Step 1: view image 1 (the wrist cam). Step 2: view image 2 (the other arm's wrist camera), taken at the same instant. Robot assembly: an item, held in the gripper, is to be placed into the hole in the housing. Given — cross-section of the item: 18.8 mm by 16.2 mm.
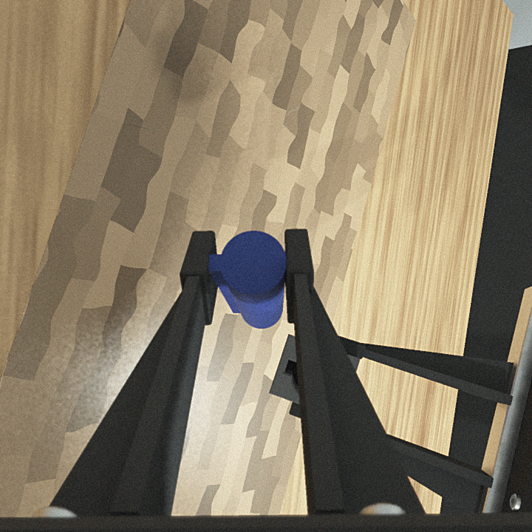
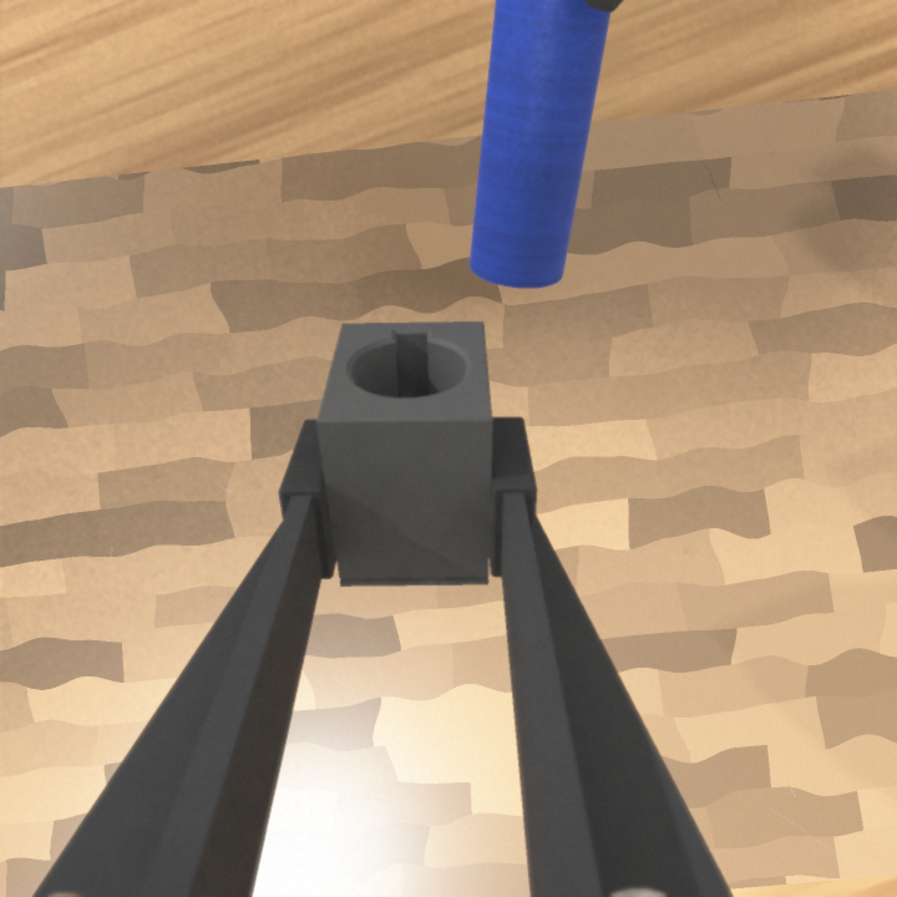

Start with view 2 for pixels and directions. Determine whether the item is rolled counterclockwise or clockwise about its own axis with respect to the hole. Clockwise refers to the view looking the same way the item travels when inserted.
Counterclockwise
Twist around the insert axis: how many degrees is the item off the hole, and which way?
20°, counterclockwise
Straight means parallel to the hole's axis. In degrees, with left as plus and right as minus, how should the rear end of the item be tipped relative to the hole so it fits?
+5°
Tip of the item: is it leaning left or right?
Left.
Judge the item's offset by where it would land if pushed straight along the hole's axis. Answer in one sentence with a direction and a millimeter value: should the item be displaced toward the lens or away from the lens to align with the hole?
It should be displaced 27 mm toward the lens.
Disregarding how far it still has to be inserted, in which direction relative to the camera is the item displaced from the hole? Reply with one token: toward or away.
away
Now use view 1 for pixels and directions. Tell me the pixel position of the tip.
(261, 307)
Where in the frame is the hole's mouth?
(314, 375)
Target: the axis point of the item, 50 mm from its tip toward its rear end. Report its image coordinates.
(255, 272)
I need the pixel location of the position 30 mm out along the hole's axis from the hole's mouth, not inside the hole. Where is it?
(319, 381)
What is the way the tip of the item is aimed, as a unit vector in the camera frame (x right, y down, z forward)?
[0.02, 0.27, 0.96]
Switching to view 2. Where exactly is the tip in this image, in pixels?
(516, 268)
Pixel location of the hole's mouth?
(408, 364)
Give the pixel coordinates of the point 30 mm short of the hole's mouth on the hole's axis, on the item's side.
(397, 148)
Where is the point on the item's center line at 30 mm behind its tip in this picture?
(543, 75)
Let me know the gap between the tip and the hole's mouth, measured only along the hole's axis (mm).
4 mm
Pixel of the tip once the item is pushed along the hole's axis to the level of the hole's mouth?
(515, 287)
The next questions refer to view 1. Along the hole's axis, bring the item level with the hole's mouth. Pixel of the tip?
(262, 308)
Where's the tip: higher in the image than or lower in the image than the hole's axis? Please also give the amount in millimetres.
Higher, 25 mm
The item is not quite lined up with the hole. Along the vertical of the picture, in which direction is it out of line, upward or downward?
Upward
